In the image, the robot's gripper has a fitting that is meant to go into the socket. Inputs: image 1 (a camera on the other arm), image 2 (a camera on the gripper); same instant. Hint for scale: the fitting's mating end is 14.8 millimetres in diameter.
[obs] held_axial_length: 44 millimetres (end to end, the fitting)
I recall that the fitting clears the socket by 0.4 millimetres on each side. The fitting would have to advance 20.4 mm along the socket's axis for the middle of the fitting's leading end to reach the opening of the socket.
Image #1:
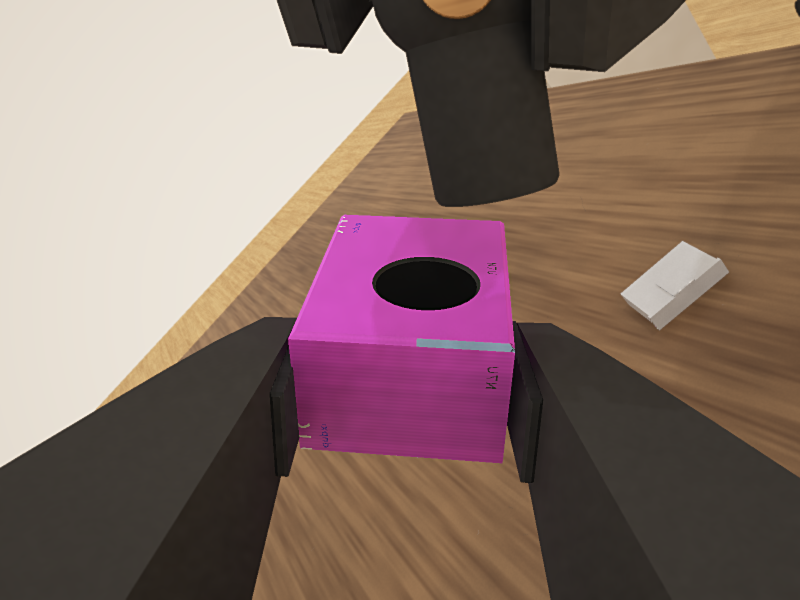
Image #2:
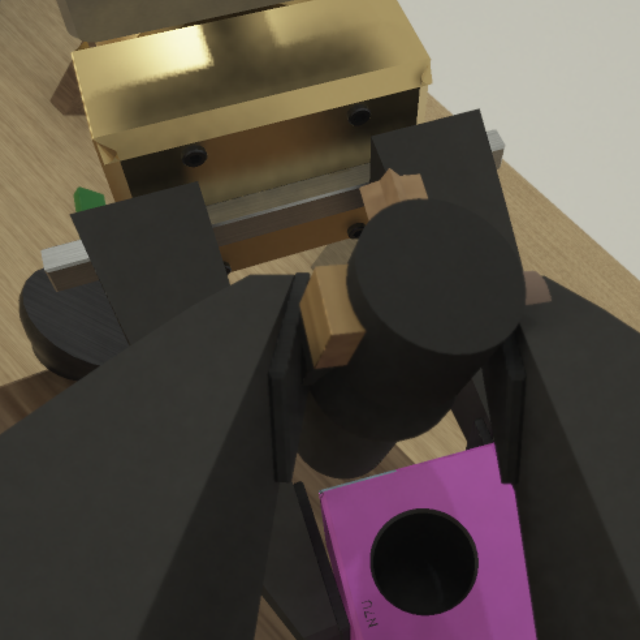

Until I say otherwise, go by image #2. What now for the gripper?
Tilt the fitting's back end 17° left and 9° away from the camera, pivoting on its tip. Move the fitting 12 mm right and 11 mm towards the camera. Then push it straight in.
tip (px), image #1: [497, 191]
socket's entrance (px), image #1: [426, 281]
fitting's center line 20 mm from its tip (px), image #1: [465, 13]
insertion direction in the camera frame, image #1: [0.00, 0.85, 0.52]
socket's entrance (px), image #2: [424, 559]
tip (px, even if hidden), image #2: [339, 429]
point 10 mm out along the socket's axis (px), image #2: [426, 531]
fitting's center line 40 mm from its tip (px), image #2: [430, 290]
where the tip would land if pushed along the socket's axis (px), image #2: [345, 496]
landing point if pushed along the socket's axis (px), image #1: [485, 334]
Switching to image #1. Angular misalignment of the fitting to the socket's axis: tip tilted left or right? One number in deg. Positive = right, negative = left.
14
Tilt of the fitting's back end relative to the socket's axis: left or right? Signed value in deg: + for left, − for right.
14
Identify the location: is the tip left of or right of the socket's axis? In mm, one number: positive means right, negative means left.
9
